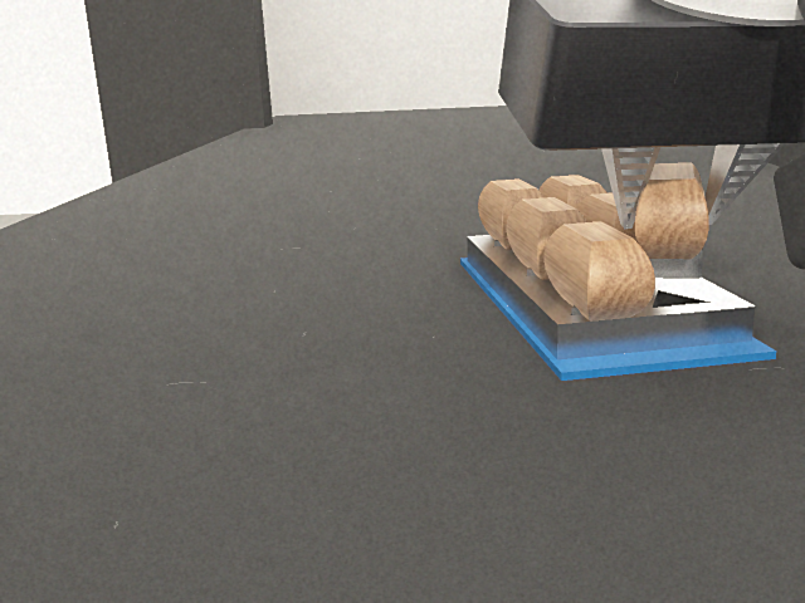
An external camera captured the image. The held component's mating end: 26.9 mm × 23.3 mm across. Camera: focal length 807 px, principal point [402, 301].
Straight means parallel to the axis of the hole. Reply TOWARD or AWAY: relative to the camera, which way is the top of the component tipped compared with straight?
TOWARD

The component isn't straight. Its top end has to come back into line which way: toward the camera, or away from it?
away

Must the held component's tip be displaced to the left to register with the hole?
no

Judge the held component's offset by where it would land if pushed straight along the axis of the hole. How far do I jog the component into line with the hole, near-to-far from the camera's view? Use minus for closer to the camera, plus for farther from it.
-5.2 mm

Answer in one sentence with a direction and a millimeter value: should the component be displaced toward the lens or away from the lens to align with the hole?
It should be displaced 5.2 mm toward the lens.

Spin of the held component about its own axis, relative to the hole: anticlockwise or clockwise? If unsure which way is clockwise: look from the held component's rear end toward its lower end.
clockwise
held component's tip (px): [669, 273]
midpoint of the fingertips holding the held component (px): [666, 224]
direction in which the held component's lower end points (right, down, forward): [0.09, 0.94, 0.33]
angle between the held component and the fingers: 19°
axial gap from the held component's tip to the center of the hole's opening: 10.7 mm
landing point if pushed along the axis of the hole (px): [667, 296]
